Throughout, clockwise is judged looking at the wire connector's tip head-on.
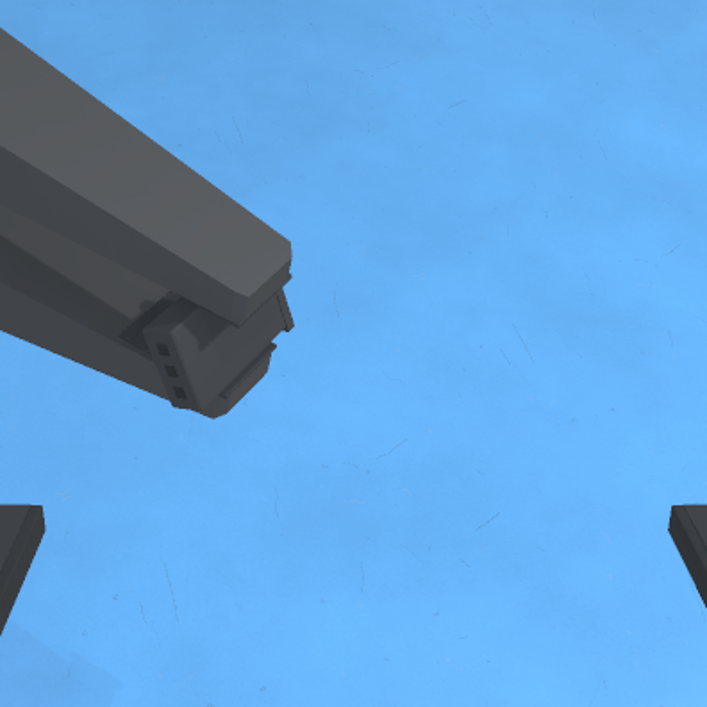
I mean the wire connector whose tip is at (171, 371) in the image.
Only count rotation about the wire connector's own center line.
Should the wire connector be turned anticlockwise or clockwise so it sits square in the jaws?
Clockwise
